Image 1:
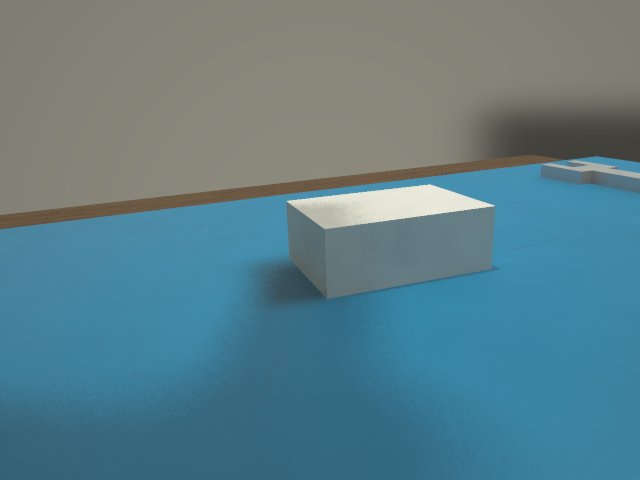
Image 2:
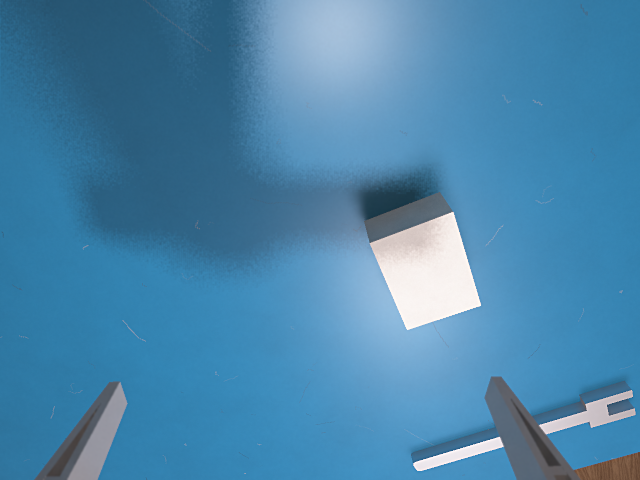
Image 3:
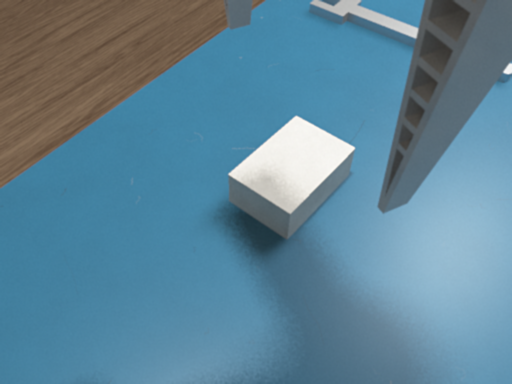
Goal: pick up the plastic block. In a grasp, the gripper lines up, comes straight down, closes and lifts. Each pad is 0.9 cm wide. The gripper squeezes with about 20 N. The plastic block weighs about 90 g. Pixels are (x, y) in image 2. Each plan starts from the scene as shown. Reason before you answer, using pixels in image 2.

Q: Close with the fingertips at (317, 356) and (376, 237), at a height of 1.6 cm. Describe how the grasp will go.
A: Way in: a finger hits the plastic block at (388, 245).
Answer: A finger hits the plastic block on the way in.

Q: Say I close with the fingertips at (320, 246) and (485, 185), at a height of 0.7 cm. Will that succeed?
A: Way in: clear.
The fingers overlap it by 2.1 cm from their tips.
Width at the pads: 4.9 cm
Once gripped, the pads press on it head-on.
Weight: about 90 g
Center of mass: (422, 263), 3.5 cm horizontally from the middle of where it's gripped
The pads can hold that.
Answer: Yes.

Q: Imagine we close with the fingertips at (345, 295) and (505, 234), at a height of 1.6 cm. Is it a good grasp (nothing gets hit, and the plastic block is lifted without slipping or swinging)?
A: Way in: clear.
The fingers overlap it by 1.1 cm from their tips.
Width at the pads: 4.9 cm
Once gripped, the pads press on it head-on.
Weight: about 90 g
Center of mass: (422, 263), 0.1 cm horizontally from the middle of where it's gripped
The pads can hold that.
Answer: Yes

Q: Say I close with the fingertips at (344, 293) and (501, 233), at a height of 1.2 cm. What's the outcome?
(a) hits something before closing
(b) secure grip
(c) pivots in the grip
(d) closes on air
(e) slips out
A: Way in: clear.
The fingers overlap it by 1.5 cm from their tips.
Width at the pads: 4.9 cm
Once gripped, the pads press on it head-on.
Weight: about 90 g
Center of mass: (422, 263), 0.1 cm horizontally from the middle of where it's gripped
The pads can hold that.
Answer: b

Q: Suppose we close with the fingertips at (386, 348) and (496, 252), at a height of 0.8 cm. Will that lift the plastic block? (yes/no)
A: Way in: clear.
The fingers overlap it by 1.9 cm from their tips.
They meet a corner or a slope.
That's too steep for friction to hold.
Answer: no

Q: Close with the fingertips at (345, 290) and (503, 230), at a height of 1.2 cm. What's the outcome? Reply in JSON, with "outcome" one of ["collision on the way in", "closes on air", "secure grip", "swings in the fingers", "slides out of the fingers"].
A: Way in: clear.
The fingers overlap it by 1.5 cm from their tips.
Width at the pads: 4.9 cm
Once gripped, the pads press on it head-on.
Weight: about 90 g
Center of mass: (422, 263), 0.1 cm horizontally from the middle of where it's gripped
The pads can hold that.
Answer: {"outcome": "secure grip"}

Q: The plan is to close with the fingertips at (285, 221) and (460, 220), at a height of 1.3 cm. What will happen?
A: Way in: clear.
The fingers overlap it by 1.4 cm from their tips.
They meet a corner or a slope.
That's too steep for friction to hold.
Answer: It slips out as the fingers close.

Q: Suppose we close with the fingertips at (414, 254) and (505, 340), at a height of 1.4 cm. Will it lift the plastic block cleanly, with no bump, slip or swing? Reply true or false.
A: Way in: a finger hits the plastic block at (421, 258).
Answer: false
